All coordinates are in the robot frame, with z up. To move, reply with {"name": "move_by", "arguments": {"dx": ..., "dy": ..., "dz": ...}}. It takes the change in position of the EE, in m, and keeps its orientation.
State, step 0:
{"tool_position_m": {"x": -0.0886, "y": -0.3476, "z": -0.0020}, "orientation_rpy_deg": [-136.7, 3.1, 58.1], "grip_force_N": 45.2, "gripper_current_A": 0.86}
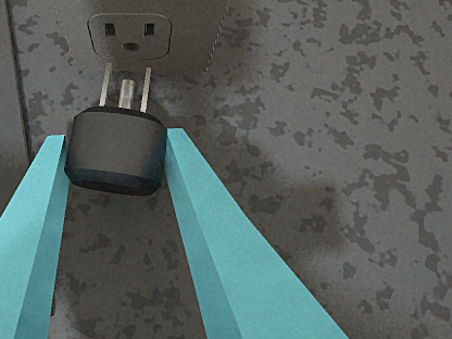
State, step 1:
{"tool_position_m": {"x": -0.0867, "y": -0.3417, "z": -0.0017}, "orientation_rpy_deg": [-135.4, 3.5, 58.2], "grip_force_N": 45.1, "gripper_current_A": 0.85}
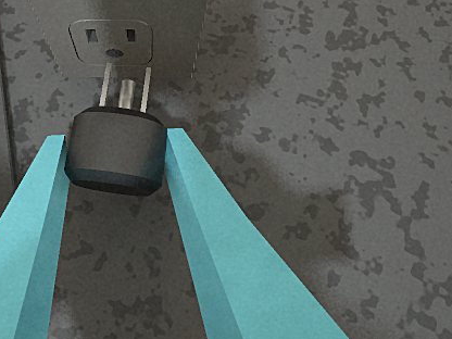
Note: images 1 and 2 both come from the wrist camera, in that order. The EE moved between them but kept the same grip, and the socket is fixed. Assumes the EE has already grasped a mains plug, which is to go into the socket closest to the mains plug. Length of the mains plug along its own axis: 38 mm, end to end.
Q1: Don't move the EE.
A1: {"name": "move_by", "arguments": {"dx": 0.0000, "dy": 0.0000, "dz": 0.0000}}
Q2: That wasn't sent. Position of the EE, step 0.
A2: {"x": -0.0886, "y": -0.3476, "z": -0.0020}
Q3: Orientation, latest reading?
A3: [-135.4, 3.5, 58.2]
